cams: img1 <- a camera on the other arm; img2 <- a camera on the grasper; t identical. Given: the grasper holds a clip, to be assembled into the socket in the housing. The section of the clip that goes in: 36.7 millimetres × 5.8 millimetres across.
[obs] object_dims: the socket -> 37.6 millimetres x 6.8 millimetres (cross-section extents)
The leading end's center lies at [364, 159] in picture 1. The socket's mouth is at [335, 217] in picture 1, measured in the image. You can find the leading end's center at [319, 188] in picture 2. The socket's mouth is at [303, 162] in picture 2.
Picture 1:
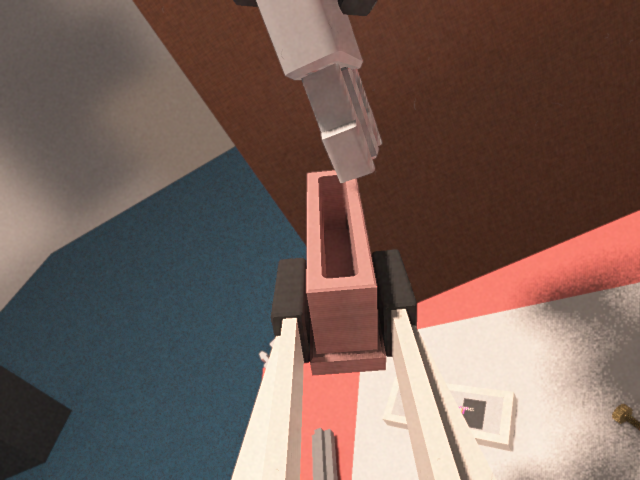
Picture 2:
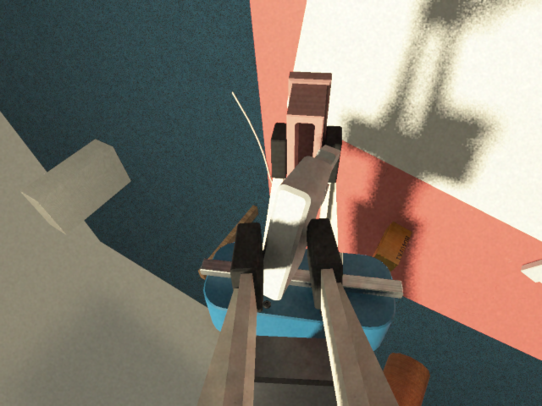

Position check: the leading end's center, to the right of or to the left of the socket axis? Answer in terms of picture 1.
Right
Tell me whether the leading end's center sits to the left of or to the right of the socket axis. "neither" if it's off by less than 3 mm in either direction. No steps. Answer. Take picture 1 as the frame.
Right
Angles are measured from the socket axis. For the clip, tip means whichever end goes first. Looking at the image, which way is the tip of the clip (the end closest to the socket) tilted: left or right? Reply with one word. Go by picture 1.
right
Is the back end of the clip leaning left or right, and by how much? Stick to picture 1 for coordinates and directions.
Left, 17°
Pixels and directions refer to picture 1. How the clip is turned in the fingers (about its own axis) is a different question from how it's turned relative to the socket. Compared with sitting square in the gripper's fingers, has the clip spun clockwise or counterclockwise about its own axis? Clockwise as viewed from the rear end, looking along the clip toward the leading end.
Clockwise
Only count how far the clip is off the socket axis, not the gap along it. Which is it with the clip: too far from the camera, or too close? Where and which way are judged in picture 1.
Too far from the camera, 1 mm.
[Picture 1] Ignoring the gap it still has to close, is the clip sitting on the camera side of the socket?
No
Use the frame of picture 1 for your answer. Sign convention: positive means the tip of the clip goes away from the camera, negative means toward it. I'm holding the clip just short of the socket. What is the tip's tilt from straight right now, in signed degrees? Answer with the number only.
-19
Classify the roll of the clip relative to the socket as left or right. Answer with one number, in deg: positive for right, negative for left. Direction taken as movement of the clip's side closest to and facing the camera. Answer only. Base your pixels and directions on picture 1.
-8
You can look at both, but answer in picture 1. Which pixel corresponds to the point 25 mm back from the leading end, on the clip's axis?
[318, 28]
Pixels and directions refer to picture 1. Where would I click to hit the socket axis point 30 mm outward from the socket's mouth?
[322, 74]
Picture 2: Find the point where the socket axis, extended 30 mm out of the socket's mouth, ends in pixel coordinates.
[295, 228]
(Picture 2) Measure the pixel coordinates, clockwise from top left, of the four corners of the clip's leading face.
[324, 144], [341, 150], [315, 227], [301, 221]
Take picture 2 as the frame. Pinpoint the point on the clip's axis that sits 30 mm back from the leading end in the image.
[287, 237]
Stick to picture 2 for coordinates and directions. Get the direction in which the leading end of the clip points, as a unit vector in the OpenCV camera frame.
[0.41, -0.49, 0.77]
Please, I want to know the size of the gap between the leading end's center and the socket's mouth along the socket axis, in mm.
13 mm
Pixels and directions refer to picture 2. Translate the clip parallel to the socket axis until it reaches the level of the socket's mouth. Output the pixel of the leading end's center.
[321, 162]
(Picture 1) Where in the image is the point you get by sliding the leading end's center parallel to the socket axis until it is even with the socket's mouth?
[366, 213]
